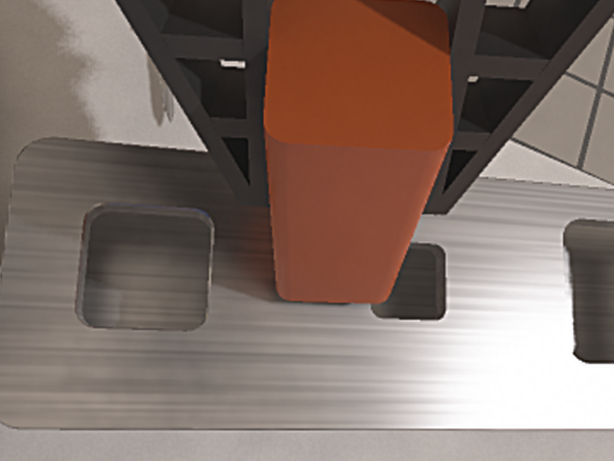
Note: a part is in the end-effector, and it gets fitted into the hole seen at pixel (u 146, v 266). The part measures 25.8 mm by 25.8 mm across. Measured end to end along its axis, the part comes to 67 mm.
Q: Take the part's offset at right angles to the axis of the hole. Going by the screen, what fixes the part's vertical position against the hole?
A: Bring it lower
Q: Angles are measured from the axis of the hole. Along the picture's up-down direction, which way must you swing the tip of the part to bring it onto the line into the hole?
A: Upward
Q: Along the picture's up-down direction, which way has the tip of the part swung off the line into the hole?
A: Downward
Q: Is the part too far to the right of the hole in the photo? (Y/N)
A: Y
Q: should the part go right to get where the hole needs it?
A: no
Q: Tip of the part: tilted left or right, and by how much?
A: Right by 8°
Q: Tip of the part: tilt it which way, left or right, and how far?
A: 8° to the left
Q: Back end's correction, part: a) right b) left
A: a
